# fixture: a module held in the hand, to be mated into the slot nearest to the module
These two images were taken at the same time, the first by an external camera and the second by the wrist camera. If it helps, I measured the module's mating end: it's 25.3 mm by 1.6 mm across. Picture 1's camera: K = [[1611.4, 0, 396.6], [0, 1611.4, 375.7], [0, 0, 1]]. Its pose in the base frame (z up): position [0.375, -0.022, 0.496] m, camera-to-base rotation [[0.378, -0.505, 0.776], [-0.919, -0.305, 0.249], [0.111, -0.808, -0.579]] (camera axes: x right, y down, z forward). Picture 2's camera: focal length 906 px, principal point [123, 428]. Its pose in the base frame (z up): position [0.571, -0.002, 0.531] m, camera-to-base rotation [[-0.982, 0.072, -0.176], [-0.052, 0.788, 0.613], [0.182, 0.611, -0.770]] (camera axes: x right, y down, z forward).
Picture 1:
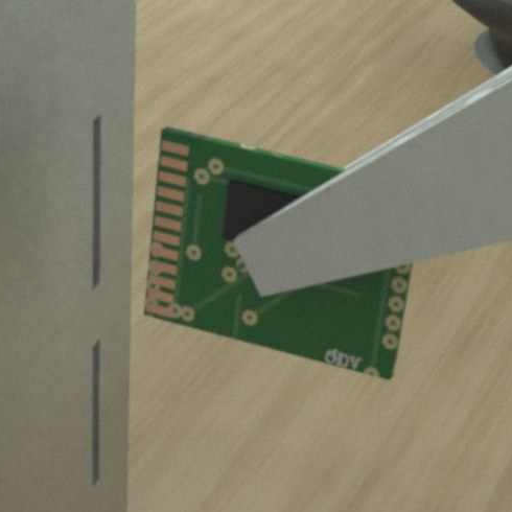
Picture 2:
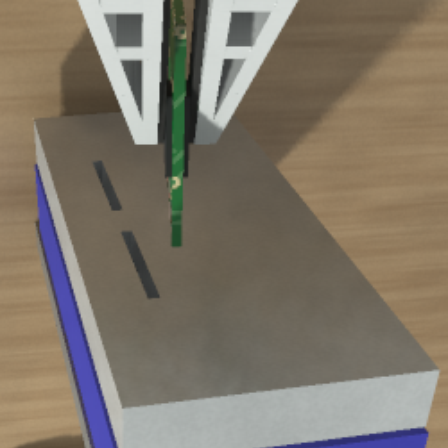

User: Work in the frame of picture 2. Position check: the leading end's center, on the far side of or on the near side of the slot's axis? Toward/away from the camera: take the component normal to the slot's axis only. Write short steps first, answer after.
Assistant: Picture 2: leading end at [174, 211], slot at [139, 262]
Picture 1: leading end at [154, 222], slot at [96, 204]
Let g be the gap along the axis, d the offset away from picture 2's camera, and s the offset to the right in picture 2
s ≈ 6.0 mm
In picture 2 it looks 8.6 mm out along the axis: 0.88 g + 0.47 d - 0.01 s = 8.6
In picture 1 it looks 0.2 mm across the axis (down is positive): 0.94 d + 0.35 s = 0.2
Solving: g = 10.9 mm, d = -2.0 mm
Answer: Near side
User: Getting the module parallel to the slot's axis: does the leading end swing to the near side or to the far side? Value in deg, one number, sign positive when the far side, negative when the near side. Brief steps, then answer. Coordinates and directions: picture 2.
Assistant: If it were straight, the module would be seen about 65° from end-on
It's seen about 64° from end-on
Its back end leans 65 - 64 = 1° to the near side, so its leading end points to the far side
Answer: -1
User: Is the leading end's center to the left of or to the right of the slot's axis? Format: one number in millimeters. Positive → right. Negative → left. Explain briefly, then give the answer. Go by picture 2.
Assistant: Leading end at [174, 211], slot at [139, 262]
Gap along the axis ≈ 10.9 mm
Pushed straight in, it lands at [172, 268]
Its miss has a component of 33.3 px right
Scale that way ≈ 5.55 px/mm
Offset = 33.3 / 5.55 = 6.0 mm
Answer: 6.0
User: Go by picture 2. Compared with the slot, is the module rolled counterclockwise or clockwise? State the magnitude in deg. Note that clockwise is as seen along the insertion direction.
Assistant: Clockwise, 11 deg
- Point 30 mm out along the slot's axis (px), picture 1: [306, 262]
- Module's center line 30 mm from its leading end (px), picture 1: [375, 278]
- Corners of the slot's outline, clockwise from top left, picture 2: [120, 231], [131, 230], [160, 297], [147, 298]
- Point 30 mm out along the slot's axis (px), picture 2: [139, 96]
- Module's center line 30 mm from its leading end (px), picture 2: [177, 29]
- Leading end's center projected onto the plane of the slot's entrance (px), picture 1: [77, 201]
